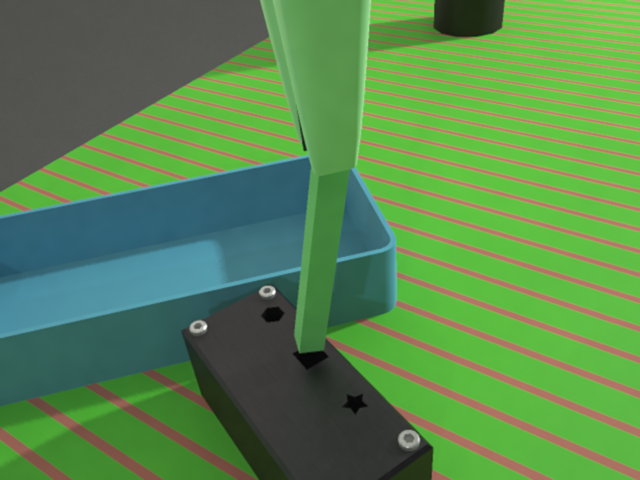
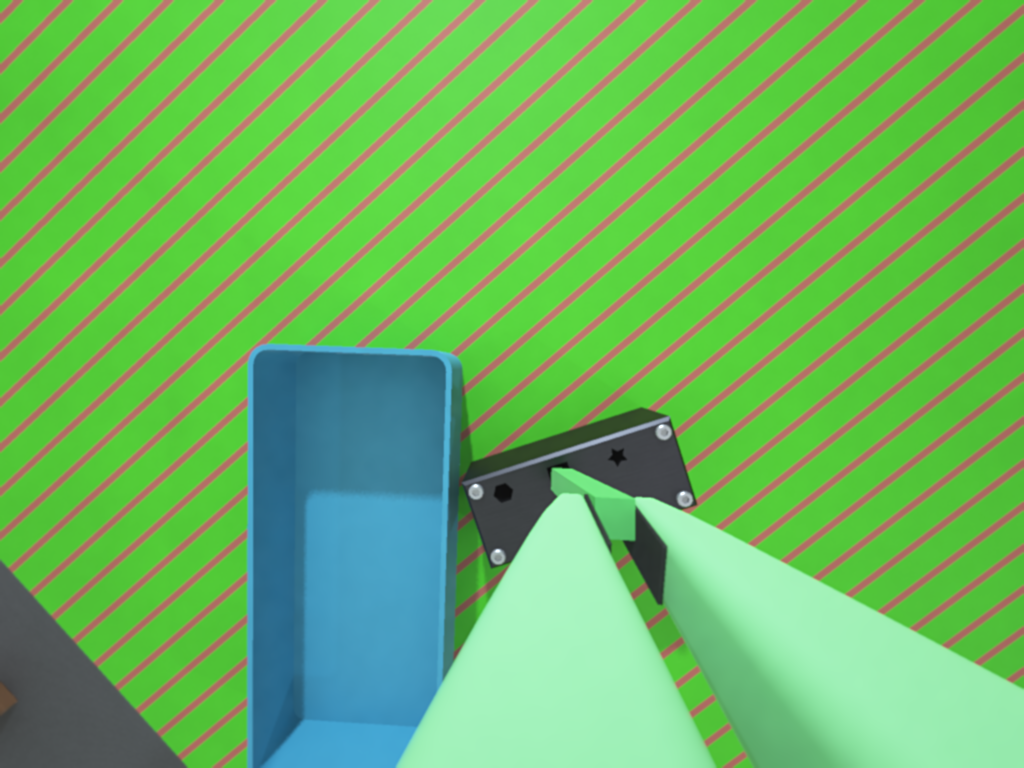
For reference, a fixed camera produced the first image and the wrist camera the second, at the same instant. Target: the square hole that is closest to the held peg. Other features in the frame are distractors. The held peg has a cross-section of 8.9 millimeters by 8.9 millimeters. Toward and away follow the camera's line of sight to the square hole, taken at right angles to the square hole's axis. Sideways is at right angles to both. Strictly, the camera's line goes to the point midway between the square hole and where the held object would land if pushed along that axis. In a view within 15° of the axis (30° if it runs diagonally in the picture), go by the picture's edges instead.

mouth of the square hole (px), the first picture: (310, 355)
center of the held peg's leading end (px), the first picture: (308, 342)
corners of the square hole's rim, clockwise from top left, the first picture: (292, 353), (314, 341), (329, 356), (306, 370)
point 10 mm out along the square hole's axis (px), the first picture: (308, 336)
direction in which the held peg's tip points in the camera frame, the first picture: [-0.10, 0.80, 0.59]
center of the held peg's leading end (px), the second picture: (561, 479)
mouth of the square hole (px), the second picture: (560, 474)
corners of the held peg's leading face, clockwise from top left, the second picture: (551, 468), (572, 469), (571, 490), (551, 489)
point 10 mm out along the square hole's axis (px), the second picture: (562, 481)
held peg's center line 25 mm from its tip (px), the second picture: (571, 486)
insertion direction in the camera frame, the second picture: [0.03, -0.06, 1.00]
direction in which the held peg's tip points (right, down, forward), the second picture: [0.01, 0.12, 0.99]
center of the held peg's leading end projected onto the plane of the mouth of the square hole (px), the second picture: (560, 474)
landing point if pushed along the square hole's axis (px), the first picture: (310, 355)

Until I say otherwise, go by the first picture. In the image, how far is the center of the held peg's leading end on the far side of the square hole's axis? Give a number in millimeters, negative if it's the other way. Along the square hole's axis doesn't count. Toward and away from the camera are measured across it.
0

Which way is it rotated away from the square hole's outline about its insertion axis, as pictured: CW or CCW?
CW

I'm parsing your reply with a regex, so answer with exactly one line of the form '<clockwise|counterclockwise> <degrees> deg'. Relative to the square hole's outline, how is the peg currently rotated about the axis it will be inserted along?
clockwise 20.9 deg

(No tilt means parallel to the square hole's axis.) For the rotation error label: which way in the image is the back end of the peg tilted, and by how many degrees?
Right, 10.2°

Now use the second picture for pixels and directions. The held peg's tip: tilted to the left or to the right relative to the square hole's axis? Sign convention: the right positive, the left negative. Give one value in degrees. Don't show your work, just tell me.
-5.0

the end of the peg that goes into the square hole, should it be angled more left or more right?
right
